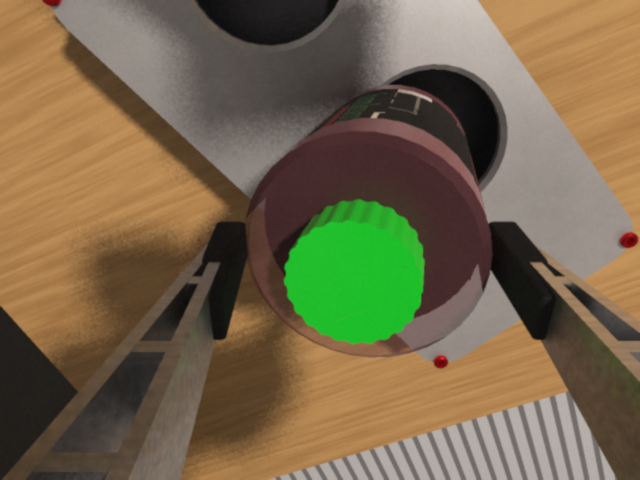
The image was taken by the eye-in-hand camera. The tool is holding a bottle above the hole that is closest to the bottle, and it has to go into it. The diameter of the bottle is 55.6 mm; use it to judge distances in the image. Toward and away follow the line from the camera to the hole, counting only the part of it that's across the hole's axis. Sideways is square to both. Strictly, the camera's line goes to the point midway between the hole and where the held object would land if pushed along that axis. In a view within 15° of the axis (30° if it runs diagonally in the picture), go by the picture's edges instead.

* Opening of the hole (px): (428, 146)
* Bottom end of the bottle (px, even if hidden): (391, 160)
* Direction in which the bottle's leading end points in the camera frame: [0.22, -0.39, 0.89]
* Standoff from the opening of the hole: 7.8 mm
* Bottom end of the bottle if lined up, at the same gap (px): (432, 152)
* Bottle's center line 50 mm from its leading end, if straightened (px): (415, 216)
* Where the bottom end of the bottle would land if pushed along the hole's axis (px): (389, 154)
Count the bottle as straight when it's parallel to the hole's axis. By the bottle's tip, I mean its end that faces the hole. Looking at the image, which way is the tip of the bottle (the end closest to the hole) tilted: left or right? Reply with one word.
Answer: right
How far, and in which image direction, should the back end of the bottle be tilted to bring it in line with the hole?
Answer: 8.9° to the right
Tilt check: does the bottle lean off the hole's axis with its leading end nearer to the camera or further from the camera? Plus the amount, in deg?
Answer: Further, 9.8 degrees
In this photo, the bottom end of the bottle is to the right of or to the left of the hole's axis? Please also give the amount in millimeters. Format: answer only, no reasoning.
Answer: Left, 14.4 mm
